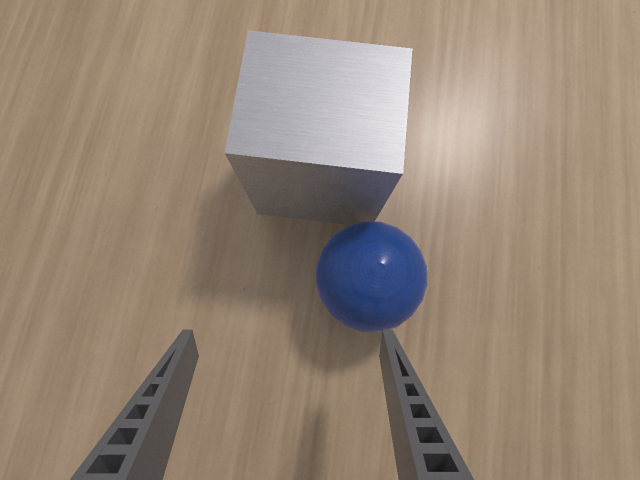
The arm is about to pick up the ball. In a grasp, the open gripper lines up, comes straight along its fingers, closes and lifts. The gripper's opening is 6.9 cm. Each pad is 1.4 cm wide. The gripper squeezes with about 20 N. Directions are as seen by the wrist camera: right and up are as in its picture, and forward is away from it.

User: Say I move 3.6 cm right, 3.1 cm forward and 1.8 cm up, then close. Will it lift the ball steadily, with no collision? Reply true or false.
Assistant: true

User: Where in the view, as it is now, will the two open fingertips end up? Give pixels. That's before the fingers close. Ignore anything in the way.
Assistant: (296, 285) and (447, 285)

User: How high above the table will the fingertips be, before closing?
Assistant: 2.9 cm

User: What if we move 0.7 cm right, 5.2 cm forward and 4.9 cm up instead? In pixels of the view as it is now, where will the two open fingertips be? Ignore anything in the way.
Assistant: (243, 220) and (377, 220)

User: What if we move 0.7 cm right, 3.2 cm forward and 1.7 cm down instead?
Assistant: (234, 360) and (384, 359)

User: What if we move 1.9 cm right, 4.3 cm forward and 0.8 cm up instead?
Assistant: (264, 301) and (404, 302)
